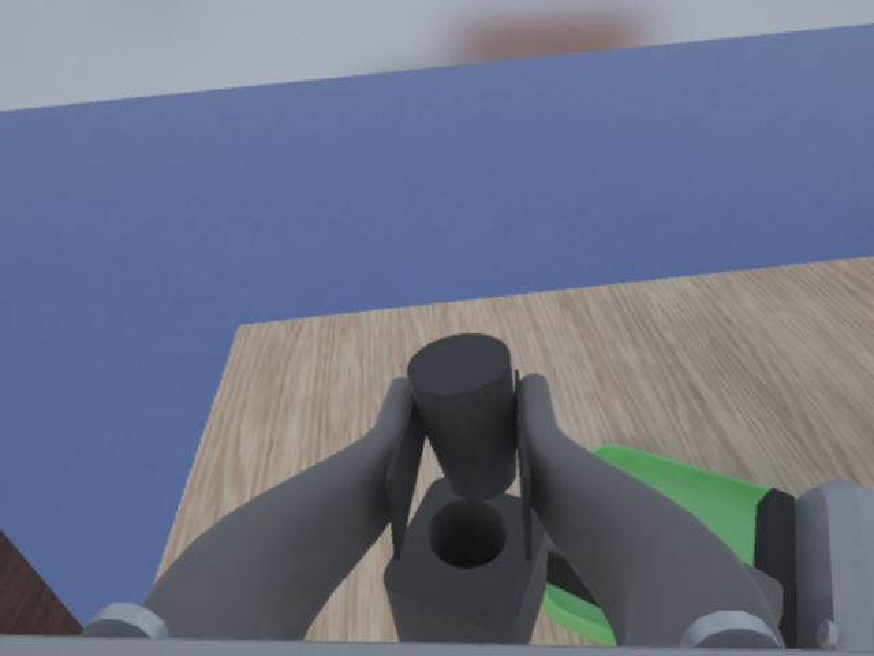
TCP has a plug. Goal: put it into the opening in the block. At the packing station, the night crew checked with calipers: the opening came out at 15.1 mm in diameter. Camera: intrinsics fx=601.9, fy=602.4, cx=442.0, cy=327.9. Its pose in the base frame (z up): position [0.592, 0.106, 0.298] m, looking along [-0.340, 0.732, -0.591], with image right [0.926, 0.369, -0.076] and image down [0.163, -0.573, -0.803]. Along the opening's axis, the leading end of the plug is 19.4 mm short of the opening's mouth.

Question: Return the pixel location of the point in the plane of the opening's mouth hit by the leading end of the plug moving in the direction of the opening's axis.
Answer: (485, 541)
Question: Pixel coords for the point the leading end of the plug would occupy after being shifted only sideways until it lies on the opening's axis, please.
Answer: (460, 464)
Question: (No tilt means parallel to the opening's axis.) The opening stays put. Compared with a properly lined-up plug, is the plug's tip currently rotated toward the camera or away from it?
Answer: The tip is rotated 7° toward the camera.
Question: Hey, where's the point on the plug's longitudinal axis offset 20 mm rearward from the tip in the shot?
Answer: (461, 377)
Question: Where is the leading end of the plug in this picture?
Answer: (481, 473)
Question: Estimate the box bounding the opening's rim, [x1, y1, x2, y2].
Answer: [428, 499, 507, 568]
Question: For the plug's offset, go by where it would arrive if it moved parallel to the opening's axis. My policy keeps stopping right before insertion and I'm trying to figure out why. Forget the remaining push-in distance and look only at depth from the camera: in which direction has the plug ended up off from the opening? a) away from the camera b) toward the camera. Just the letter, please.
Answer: b
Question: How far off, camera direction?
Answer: 2.2 mm too close to the camera.
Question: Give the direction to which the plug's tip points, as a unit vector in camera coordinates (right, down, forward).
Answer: [0.19, 0.85, 0.50]
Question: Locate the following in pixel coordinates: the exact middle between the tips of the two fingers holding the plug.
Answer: (469, 402)
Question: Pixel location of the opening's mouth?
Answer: (467, 532)
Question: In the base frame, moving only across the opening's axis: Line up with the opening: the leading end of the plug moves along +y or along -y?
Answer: +y
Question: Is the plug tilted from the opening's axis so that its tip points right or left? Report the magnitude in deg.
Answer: Right, 6°
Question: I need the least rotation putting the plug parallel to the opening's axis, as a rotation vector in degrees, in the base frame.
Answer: [4, 8, 0]
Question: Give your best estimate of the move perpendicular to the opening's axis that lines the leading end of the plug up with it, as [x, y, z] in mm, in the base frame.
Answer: [-4.0, 0.7, 0.0]
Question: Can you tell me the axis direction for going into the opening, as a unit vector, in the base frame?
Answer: [0.00, 0.01, -1.00]
